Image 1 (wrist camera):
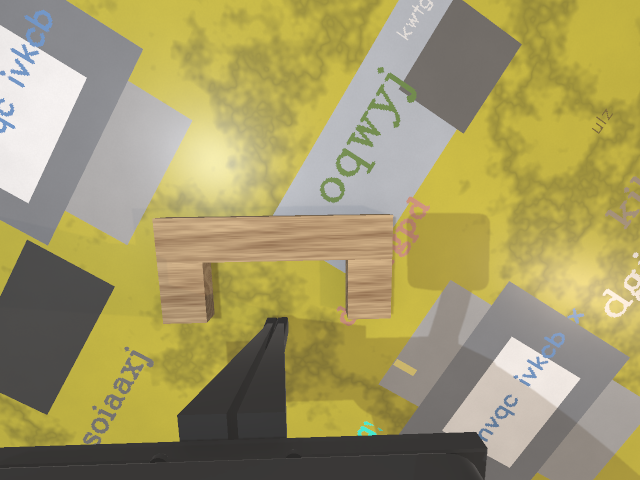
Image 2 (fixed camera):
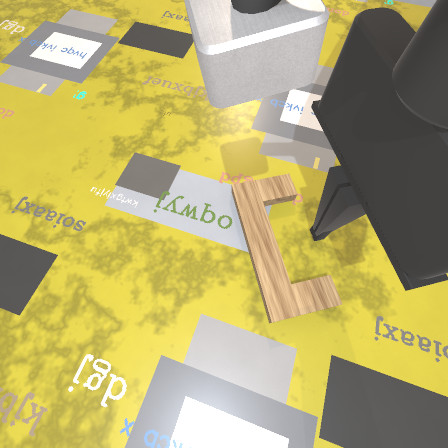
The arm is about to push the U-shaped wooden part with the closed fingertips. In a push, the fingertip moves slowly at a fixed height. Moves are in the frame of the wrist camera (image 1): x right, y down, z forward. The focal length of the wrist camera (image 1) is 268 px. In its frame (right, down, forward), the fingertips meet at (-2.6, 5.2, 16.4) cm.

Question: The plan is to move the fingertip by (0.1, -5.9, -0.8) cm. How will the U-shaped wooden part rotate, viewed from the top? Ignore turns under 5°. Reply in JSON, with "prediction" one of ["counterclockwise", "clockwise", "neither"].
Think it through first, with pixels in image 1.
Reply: The push goes from (277, 325) to (277, 227).
In image 1, it goes mostly up.
The center of mass is at (277, 255).
The push's line passes through the center of mass.
Pushing up, through the center of mass, slides it with almost no turn.
Answer: {"prediction": "neither"}

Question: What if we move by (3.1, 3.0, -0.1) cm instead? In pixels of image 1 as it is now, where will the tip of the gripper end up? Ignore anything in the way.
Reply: (327, 375)

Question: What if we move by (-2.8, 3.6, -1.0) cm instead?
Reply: (226, 392)
